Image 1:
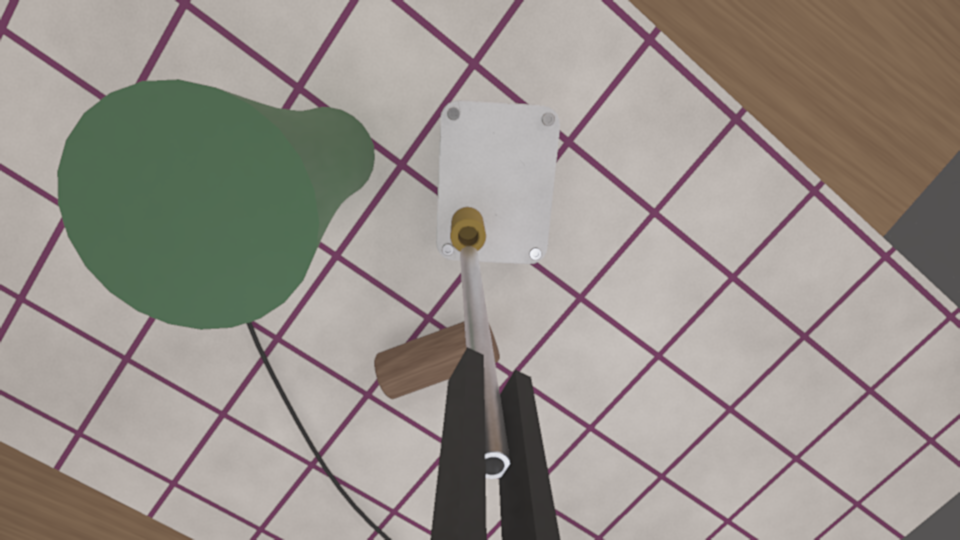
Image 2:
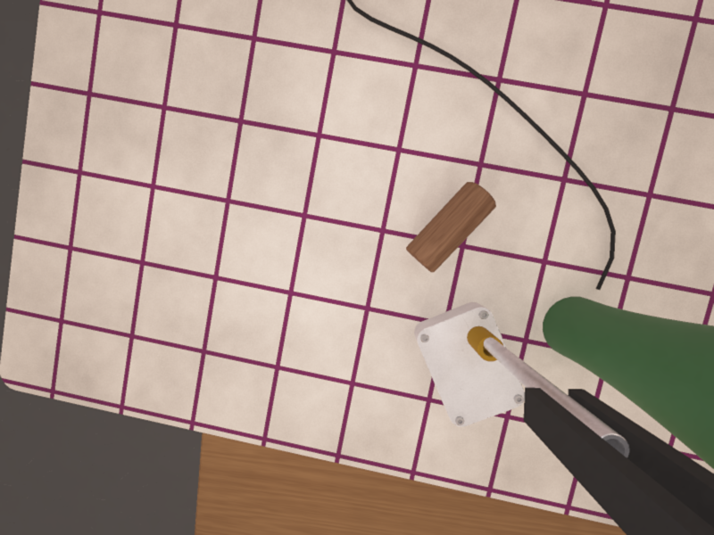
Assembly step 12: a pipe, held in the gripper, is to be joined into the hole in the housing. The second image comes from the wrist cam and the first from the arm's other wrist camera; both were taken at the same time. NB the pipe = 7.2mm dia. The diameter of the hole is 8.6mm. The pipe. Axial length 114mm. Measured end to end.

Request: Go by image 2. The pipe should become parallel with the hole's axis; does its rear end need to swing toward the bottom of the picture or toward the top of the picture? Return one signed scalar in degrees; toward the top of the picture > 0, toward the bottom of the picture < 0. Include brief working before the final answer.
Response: Tip at (490, 344)
50 mm back along its center line: (520, 370)
If it were straight, that would be at (528, 379)
The difference has a component of 9.0 px toward the top of the picture
At about 2.37 px/mm, that's 9.0 / 2.37 = 3.8 mm
Its rear end leans asin(3.8 / 50) = 4° that way, so its tip points toward the bottom of the picture
So: -4

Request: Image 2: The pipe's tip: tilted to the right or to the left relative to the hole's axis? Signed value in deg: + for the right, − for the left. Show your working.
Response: Tip at (490, 344)
50 mm back along its center line: (520, 370)
If it were straight, that would be at (528, 379)
The difference has a component of 8.3 px to the left
At about 2.5 px/mm, that's 8.3 / 2.5 = 3.3 mm
Its rear end leans asin(3.3 / 50) = 4° that way, so its tip points to the right
So: 4

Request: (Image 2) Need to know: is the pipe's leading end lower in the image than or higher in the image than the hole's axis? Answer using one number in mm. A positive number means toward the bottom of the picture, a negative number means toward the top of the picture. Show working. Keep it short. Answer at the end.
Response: Tip at (490, 344), hole at (491, 349)
Gap along the axis ≈ 6.8 mm
Pushed straight in, it lands at (486, 340)
Its miss has a component of 8.6 px toward the top of the picture
Scale that way ≈ 1.71 px/mm
Offset = 8.6 / 1.71 = 5.0 mm
So: -5.0

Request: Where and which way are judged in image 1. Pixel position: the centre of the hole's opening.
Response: (468, 236)

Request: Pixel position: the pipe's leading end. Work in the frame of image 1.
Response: (468, 254)

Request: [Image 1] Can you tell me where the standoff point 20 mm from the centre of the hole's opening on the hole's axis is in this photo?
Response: (469, 250)

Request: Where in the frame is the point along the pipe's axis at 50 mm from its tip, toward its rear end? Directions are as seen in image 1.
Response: (475, 314)

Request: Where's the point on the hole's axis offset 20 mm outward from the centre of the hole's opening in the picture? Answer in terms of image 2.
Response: (503, 361)

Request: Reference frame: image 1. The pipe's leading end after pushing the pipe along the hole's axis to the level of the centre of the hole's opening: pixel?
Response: (468, 250)

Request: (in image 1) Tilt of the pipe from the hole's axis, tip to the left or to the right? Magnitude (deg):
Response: Left, 1°
